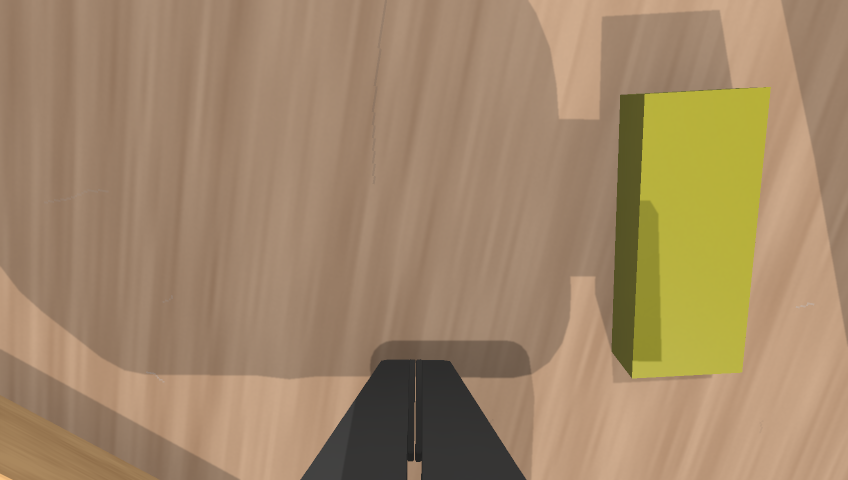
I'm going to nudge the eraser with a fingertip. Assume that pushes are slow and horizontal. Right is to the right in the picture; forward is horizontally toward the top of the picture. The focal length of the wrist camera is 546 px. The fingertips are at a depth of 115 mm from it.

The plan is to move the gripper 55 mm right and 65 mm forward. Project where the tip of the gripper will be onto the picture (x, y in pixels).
(717, 39)

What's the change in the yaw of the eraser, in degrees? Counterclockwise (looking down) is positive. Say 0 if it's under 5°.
-29

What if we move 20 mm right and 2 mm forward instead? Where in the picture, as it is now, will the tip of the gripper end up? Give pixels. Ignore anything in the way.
(512, 355)

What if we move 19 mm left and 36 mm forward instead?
(314, 194)
